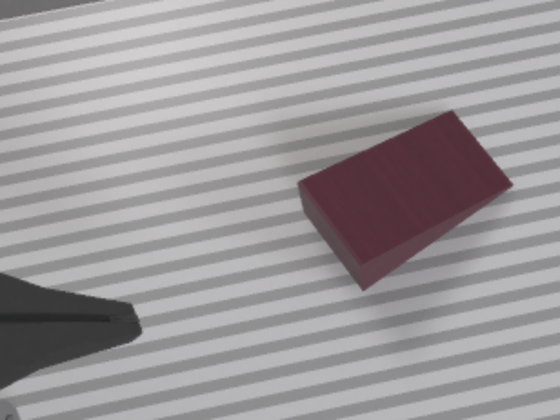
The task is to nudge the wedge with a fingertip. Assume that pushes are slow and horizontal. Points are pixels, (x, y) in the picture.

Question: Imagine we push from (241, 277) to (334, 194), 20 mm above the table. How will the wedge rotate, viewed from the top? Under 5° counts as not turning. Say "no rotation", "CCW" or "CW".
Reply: CW
